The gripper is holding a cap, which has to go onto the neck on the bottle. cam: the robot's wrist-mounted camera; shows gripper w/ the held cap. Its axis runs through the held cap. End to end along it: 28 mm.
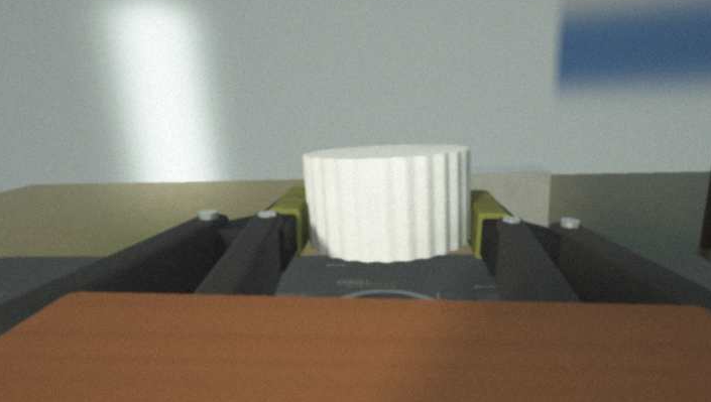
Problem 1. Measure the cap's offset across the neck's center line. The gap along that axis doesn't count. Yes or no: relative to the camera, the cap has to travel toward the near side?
Yes
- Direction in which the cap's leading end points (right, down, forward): [0.04, 0.98, 0.21]
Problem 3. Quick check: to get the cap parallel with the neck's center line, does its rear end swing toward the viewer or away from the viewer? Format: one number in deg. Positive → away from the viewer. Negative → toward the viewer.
0
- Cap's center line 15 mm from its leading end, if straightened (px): (391, 190)
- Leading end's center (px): (390, 236)
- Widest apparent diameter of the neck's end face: 133 px
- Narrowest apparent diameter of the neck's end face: 60 px
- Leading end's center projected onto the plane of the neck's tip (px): (388, 309)
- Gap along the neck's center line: 2.56 cm
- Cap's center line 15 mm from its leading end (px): (388, 190)
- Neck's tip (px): (387, 315)
